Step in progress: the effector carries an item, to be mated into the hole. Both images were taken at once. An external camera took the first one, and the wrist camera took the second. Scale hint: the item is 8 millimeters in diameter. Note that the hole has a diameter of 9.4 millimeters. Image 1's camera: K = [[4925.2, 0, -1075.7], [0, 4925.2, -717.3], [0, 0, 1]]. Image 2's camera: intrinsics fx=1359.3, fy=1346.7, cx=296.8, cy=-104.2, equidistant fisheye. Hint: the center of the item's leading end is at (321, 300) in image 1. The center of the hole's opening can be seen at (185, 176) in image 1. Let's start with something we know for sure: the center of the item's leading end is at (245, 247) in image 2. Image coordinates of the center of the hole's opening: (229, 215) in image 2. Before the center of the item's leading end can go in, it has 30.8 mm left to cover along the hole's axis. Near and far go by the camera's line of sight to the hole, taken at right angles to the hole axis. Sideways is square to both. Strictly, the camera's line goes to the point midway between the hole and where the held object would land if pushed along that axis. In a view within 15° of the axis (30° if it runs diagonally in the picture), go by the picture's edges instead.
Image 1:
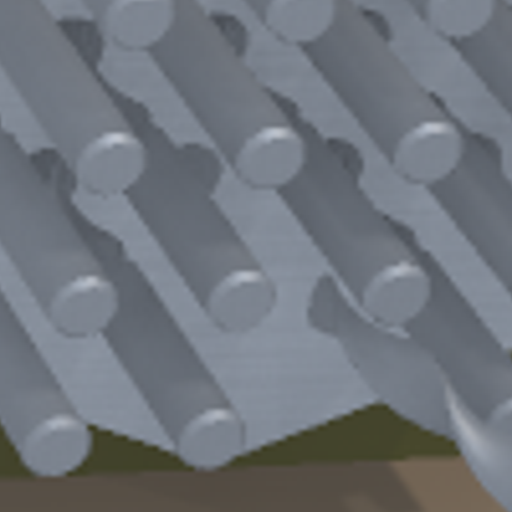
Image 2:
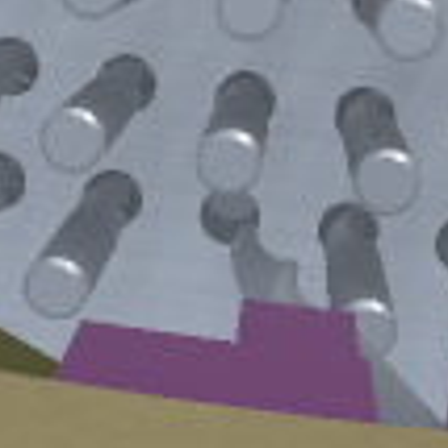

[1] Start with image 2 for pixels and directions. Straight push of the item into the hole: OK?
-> No. Swing the item's rear end 15 degrees left and 3 degrees up in the image, pivoting on its leading end. Move the item 3.6 mm left and 2.8 mm down in the image. Then push it straight in.
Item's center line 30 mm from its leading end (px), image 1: (497, 454)
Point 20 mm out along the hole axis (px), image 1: (252, 271)
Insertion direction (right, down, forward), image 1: [-0.17, -0.40, 0.90]
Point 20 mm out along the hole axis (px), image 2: (223, 247)
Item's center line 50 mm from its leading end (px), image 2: (360, 392)
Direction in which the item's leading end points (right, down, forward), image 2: [-0.26, -0.05, 0.96]
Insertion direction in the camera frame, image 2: [0.00, 0.01, 1.00]
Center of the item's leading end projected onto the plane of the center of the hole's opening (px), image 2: (252, 198)
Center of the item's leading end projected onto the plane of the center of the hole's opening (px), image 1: (213, 153)
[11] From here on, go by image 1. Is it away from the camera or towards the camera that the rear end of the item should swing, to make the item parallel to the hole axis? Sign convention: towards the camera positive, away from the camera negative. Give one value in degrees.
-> 11
